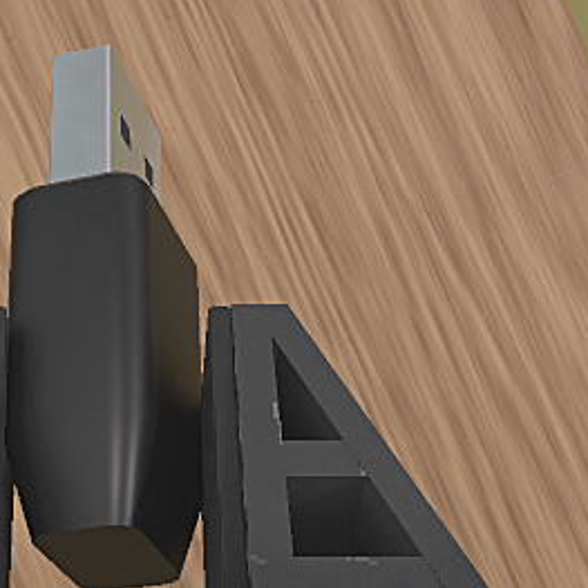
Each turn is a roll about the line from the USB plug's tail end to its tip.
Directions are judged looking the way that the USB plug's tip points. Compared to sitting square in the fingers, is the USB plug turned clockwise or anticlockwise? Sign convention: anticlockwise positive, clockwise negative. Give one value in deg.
19
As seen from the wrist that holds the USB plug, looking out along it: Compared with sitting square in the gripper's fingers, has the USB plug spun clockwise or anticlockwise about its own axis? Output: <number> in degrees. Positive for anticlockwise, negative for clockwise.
19
